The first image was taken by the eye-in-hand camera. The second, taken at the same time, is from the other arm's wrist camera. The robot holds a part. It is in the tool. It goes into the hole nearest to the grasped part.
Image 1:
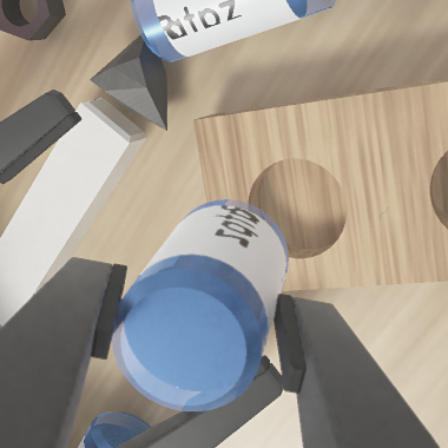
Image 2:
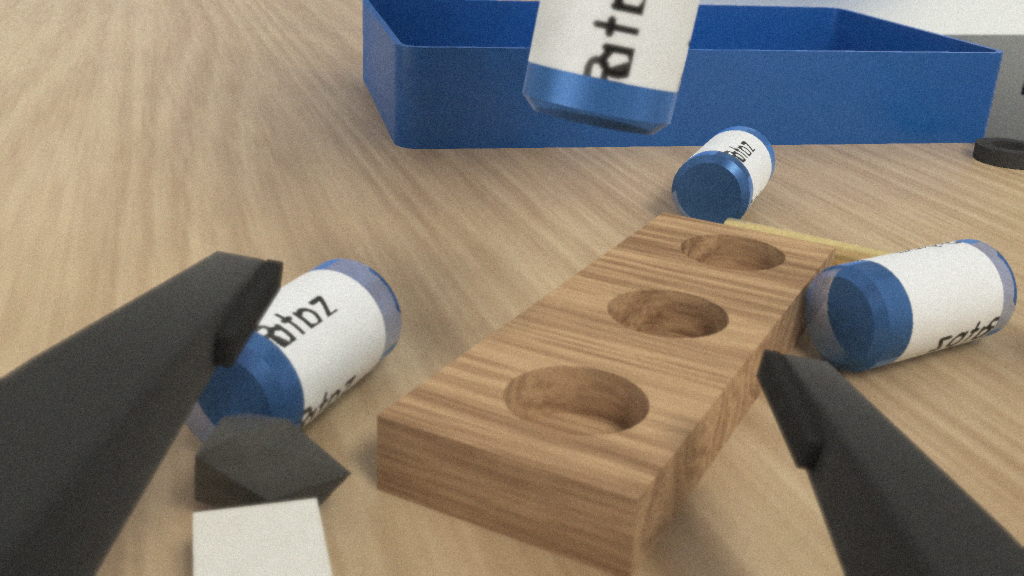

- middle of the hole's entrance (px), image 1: (296, 209)
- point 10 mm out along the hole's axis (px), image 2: (580, 343)

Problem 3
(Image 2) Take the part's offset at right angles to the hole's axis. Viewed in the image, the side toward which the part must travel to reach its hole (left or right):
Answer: Right

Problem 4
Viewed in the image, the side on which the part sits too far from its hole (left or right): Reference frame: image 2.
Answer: Left
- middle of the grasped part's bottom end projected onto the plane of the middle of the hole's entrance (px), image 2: (572, 396)
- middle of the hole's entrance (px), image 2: (576, 398)
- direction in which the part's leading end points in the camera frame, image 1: [0.20, -0.31, 0.93]
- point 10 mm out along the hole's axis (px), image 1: (284, 218)
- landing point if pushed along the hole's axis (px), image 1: (297, 204)
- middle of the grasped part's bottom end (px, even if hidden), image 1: (230, 254)

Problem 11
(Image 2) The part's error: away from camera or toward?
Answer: Away from the camera.

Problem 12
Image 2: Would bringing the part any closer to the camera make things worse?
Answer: No

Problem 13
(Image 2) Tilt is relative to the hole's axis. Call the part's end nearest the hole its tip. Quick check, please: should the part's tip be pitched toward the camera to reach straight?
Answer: No

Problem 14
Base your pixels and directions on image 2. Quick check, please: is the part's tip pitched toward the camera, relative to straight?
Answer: Yes
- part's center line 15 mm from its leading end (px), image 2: (615, 18)
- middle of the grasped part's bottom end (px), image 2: (593, 120)

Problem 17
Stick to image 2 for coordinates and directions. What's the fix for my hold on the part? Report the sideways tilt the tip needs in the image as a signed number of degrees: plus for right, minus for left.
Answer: 8°
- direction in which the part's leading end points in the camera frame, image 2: [-0.20, 0.95, 0.25]
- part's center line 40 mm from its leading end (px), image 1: (188, 336)

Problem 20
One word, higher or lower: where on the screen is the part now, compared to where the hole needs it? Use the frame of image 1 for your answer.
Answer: higher

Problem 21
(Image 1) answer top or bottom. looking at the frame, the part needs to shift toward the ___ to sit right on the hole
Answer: bottom
